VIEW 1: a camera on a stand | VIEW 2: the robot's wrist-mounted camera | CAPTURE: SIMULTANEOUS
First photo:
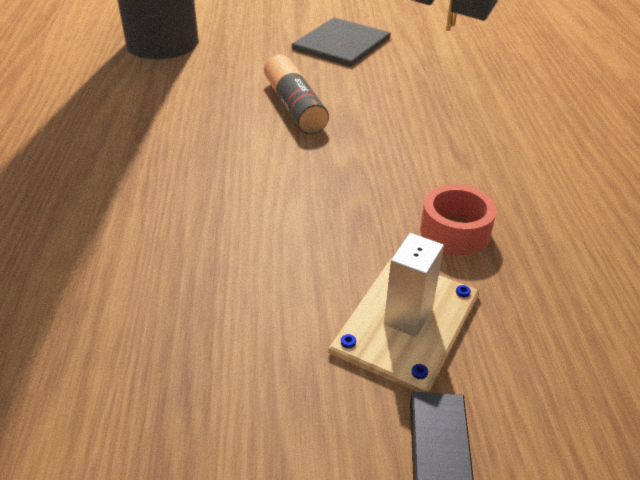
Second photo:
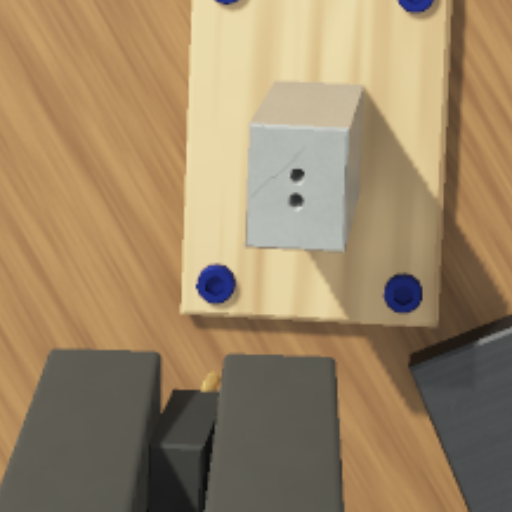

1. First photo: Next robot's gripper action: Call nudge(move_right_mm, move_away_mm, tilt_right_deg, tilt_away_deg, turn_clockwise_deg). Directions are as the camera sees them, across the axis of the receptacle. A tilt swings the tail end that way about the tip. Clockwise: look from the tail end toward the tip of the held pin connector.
nudge(0.2, 0.2, 0, 0, 0)

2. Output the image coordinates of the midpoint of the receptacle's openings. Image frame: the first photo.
(418, 252)

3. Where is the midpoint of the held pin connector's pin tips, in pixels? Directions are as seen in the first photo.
(450, 27)

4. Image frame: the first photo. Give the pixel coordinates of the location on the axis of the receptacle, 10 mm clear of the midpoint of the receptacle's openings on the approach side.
(421, 230)

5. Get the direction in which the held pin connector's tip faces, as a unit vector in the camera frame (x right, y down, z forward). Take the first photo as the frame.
[-0.01, 0.75, 0.66]

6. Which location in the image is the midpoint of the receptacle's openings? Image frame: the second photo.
(296, 188)

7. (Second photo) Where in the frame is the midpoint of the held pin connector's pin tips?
(212, 398)

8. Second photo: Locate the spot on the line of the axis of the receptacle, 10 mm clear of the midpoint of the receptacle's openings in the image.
(289, 206)

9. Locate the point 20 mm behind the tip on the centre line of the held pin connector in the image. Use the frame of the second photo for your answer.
(179, 482)

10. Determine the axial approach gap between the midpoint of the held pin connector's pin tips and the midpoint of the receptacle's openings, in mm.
83 mm

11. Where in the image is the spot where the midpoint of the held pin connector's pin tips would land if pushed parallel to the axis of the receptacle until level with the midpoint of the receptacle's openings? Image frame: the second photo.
(295, 190)

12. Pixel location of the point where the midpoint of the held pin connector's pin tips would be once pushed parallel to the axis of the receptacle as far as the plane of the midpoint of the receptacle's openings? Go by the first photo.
(417, 252)
